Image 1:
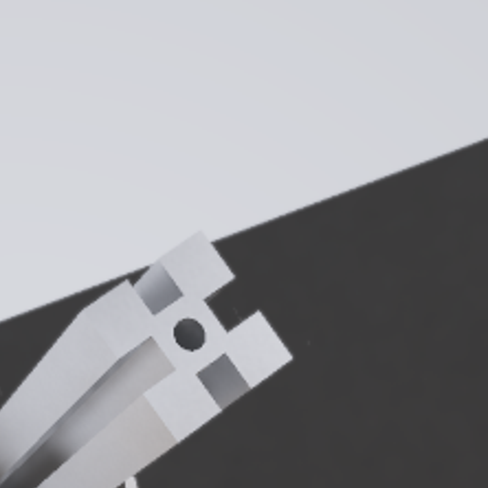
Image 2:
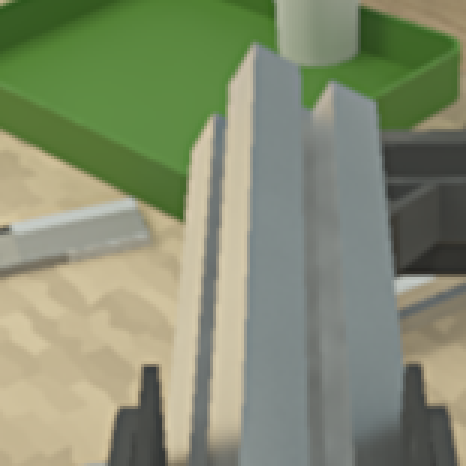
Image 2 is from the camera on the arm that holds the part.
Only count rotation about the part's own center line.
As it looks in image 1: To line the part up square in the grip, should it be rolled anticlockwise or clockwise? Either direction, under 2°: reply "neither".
clockwise

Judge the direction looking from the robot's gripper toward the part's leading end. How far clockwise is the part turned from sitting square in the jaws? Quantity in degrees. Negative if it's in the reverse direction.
28.3

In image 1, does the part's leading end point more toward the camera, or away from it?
toward

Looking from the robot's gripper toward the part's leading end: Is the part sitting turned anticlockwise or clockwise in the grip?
clockwise
